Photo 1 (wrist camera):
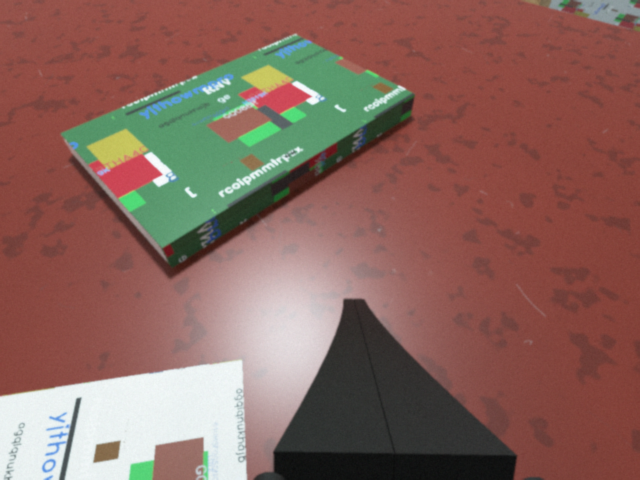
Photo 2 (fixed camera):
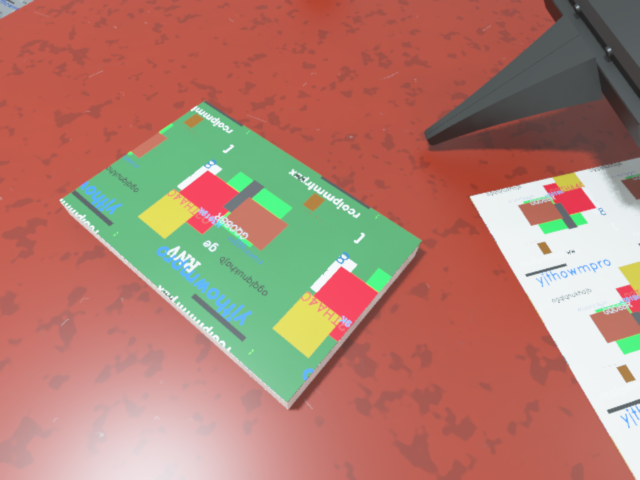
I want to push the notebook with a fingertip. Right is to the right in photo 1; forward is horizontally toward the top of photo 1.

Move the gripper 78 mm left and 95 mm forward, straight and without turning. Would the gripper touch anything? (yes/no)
yes

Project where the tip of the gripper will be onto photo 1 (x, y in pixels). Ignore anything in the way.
(188, 139)

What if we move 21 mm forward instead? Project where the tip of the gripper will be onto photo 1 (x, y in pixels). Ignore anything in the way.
(350, 258)
